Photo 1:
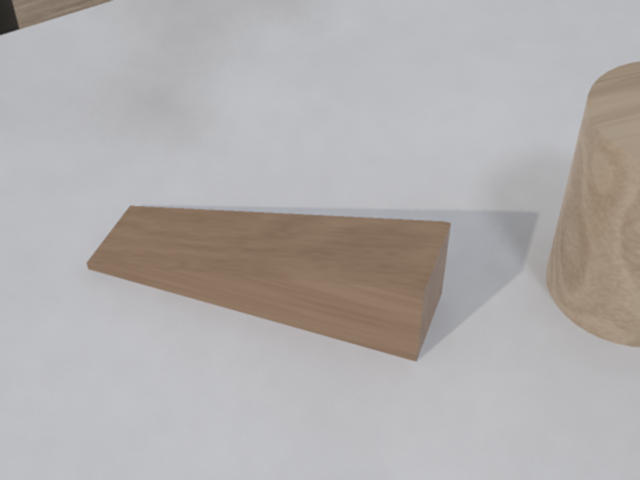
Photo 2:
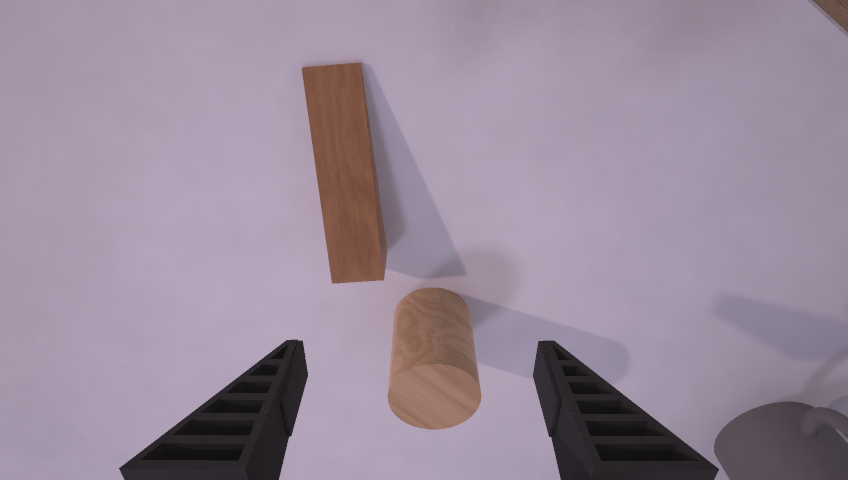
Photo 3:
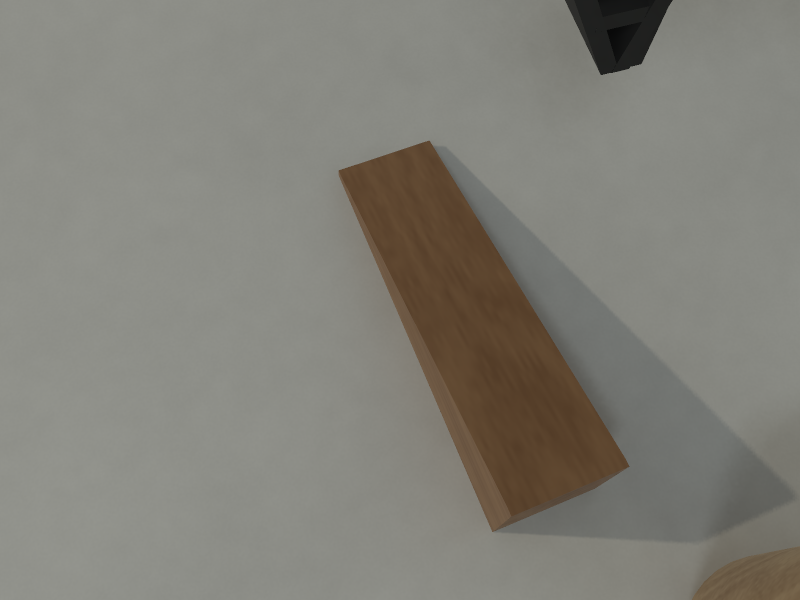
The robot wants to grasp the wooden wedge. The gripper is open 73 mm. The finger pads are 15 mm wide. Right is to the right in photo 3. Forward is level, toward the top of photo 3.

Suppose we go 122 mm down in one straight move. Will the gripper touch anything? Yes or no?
Yes
